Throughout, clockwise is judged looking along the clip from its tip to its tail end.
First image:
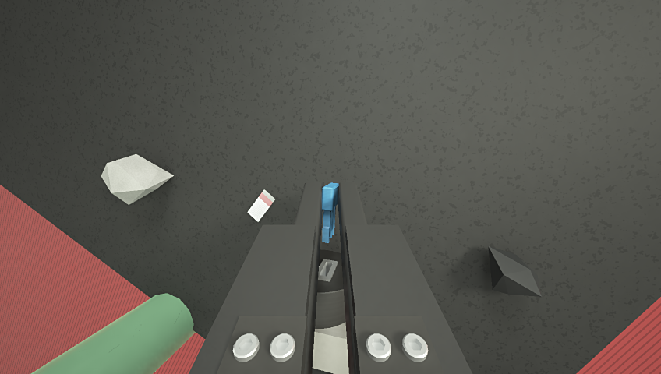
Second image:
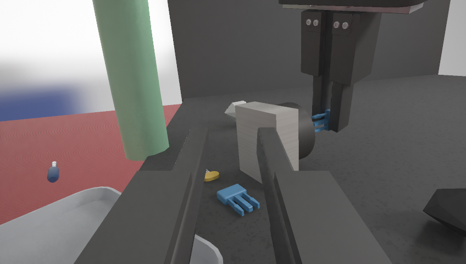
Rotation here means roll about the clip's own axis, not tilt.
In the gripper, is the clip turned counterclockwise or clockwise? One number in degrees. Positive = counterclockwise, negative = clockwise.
13

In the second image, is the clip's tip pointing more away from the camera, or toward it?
Toward
